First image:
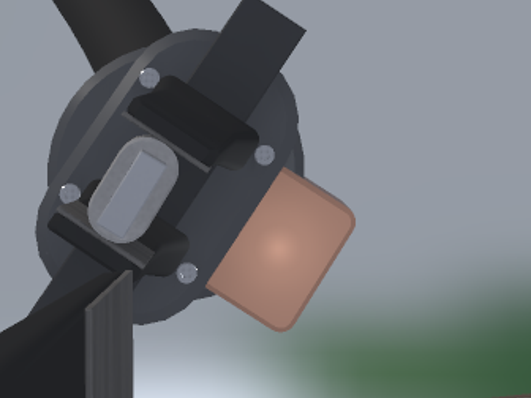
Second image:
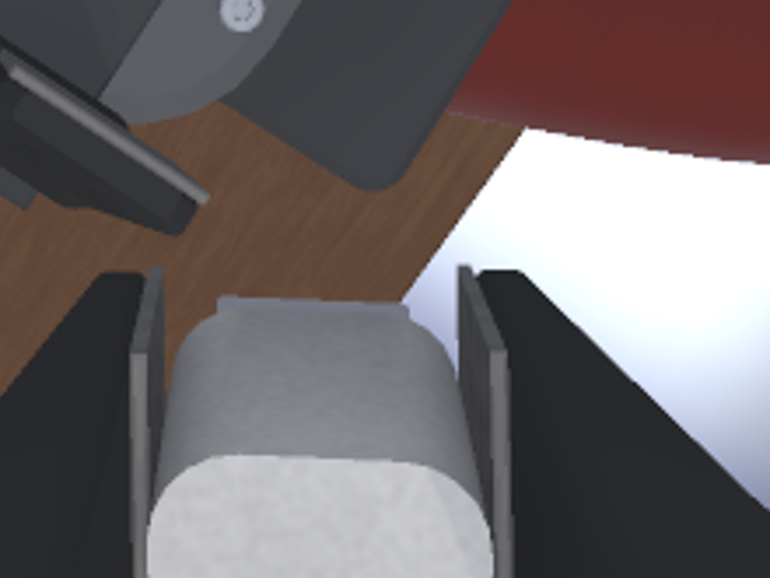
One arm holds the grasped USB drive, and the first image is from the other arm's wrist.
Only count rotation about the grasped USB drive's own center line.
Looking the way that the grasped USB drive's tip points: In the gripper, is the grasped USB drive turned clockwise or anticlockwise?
Clockwise
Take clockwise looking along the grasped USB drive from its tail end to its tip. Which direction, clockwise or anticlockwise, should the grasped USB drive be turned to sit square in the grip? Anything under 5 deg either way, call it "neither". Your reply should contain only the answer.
neither
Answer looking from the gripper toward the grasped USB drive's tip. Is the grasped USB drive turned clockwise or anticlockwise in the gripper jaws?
Clockwise
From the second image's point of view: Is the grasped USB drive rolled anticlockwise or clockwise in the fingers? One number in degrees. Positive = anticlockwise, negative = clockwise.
-3
